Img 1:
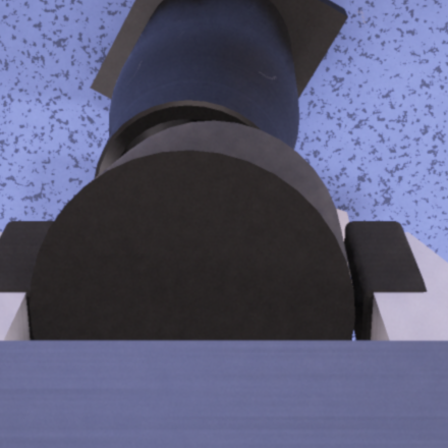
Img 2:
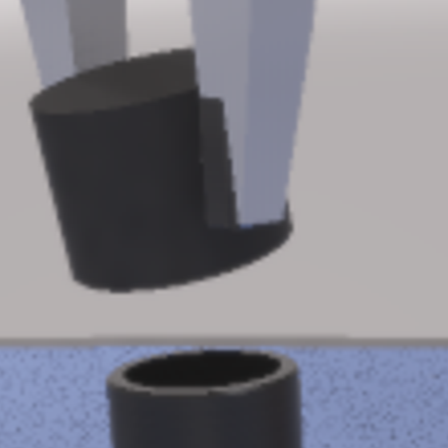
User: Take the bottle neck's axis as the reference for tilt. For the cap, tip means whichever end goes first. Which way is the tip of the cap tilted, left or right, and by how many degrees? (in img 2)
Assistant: Right, 8 degrees

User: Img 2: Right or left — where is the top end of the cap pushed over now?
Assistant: It is pushed over to the left.

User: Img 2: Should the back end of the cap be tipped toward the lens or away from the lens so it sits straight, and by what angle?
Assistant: Away from the lens, 8°

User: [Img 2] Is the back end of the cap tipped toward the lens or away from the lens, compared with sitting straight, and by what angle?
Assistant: Toward the lens, 8°

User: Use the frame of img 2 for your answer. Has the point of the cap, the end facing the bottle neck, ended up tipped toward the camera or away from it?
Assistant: Away from it

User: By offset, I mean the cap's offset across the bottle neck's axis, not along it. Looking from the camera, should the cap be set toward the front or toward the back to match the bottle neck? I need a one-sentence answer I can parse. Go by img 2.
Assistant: It should be set toward the front.

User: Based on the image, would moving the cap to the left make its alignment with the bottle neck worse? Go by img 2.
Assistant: Yes
